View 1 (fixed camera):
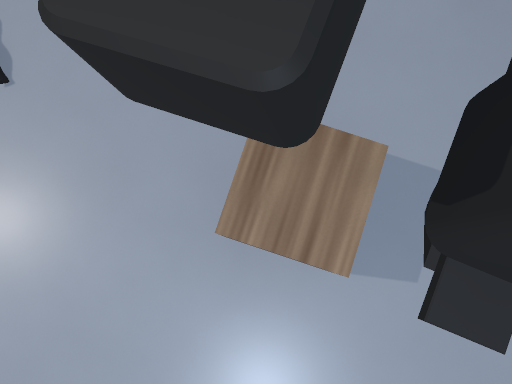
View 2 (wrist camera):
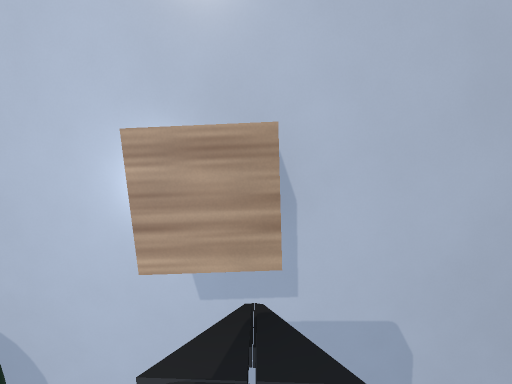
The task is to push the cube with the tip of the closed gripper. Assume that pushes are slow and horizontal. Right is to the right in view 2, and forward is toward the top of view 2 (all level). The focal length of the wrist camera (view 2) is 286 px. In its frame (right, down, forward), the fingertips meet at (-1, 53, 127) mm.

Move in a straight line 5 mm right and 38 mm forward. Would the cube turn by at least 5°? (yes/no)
yes

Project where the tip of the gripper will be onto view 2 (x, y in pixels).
(266, 228)

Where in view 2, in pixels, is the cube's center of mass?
(215, 188)
